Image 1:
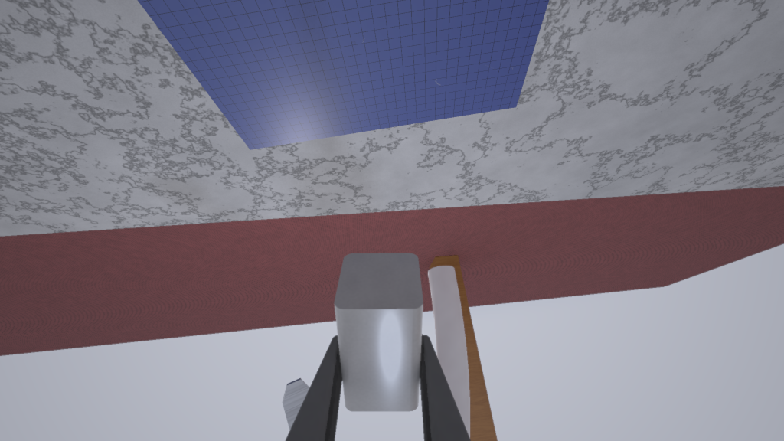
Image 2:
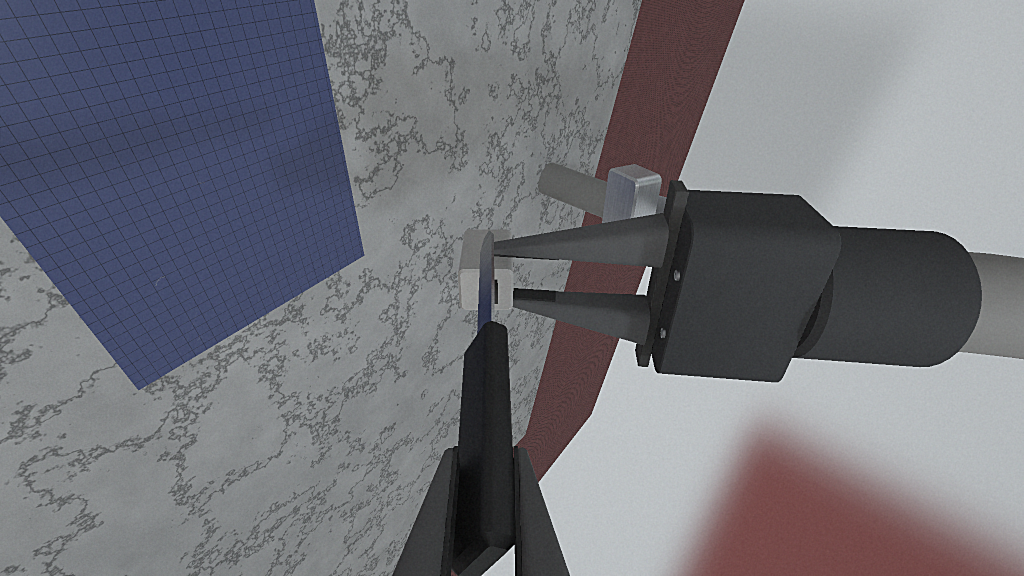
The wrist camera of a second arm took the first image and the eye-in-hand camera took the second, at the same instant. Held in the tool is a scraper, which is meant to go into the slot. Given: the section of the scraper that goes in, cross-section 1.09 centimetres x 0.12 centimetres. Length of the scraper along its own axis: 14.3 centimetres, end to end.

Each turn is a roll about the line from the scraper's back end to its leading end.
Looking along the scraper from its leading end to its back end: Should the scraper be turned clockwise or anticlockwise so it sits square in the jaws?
clockwise

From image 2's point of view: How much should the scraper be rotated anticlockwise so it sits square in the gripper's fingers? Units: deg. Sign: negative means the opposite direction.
29
